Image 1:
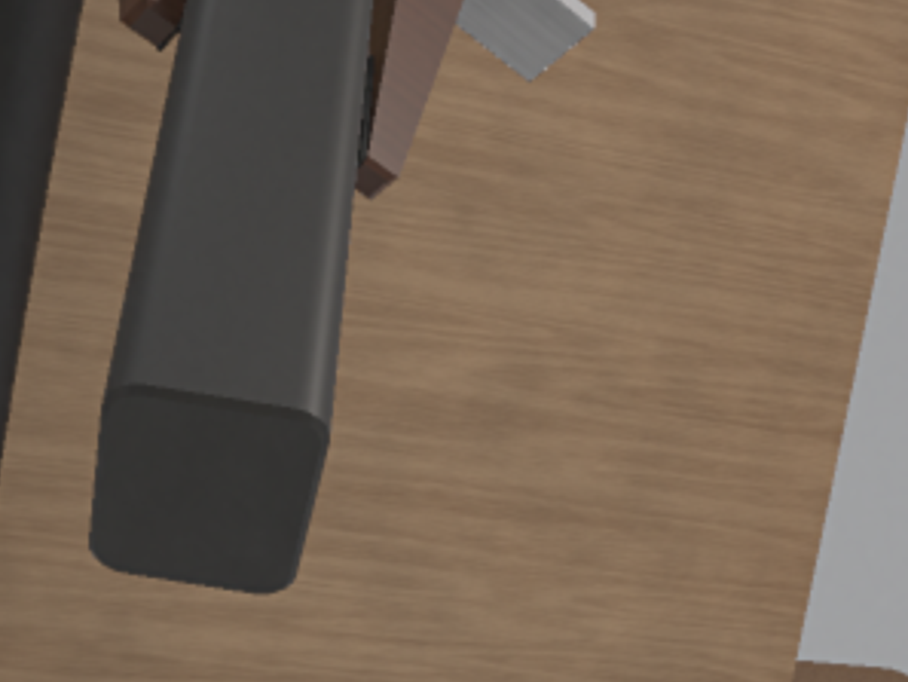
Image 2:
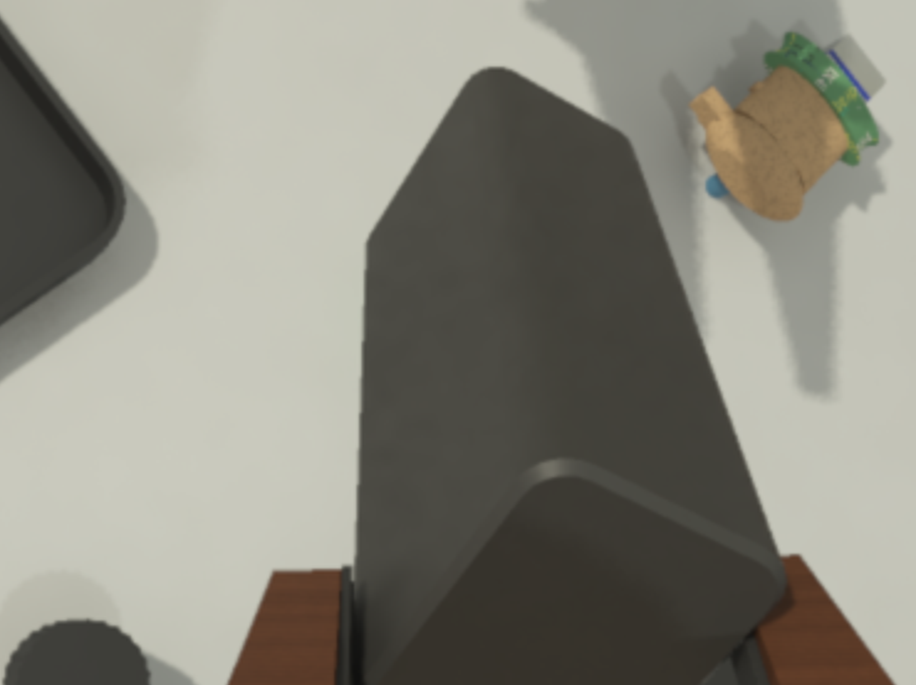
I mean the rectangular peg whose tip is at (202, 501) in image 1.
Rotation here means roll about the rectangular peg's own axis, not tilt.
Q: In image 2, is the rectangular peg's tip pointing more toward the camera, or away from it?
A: away

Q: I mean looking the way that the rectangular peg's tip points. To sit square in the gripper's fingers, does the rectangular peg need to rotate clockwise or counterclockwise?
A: counterclockwise

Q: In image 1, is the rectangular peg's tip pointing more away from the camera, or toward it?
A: toward

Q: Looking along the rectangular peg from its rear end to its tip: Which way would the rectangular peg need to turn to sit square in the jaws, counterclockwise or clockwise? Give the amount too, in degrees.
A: counterclockwise, 32°

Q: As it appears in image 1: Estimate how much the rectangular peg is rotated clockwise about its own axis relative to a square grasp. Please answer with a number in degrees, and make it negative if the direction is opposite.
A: -32
